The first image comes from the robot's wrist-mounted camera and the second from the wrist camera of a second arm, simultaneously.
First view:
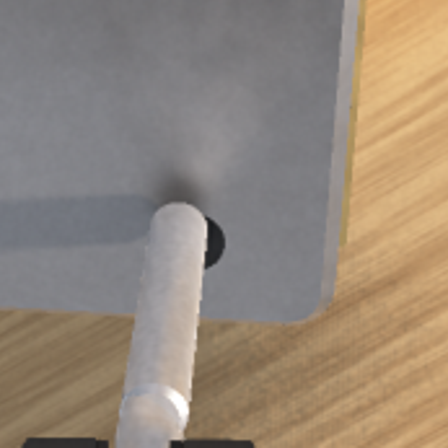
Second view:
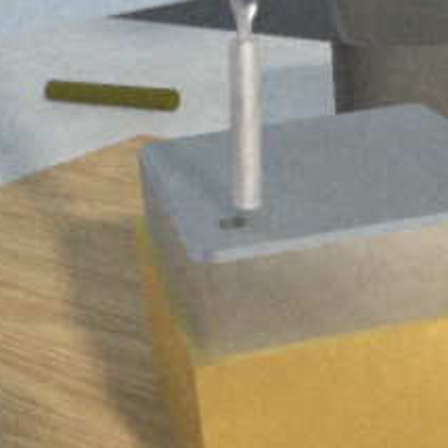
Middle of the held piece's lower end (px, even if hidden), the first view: (179, 226)
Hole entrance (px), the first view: (191, 242)
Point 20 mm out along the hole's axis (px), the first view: (183, 404)
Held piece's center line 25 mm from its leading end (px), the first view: (154, 407)
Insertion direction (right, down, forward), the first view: [0.02, -0.32, 0.95]
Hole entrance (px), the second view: (232, 222)
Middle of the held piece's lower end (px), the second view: (246, 207)
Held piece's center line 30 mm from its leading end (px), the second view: (243, 12)
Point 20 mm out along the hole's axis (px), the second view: (220, 96)
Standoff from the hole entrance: 1.7 mm
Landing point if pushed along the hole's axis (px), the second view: (247, 217)
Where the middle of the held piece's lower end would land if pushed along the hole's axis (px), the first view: (179, 214)
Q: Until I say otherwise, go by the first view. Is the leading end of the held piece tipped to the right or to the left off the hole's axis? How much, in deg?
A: Right, 2.0°
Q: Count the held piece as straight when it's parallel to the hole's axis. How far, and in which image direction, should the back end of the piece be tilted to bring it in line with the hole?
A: 2.0° to the right
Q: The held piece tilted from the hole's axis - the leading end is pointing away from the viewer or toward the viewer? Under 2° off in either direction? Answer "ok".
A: Away
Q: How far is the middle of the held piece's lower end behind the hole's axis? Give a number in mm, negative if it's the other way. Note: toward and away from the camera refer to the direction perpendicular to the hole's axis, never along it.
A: -2.6
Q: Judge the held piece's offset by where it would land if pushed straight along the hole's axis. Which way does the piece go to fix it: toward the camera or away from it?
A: Away from the camera, 2.6 mm.
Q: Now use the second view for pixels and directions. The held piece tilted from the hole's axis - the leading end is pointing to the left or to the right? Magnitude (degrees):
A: Left, 4.6°
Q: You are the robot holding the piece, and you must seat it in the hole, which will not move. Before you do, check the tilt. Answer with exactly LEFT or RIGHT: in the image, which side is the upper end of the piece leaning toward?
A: RIGHT
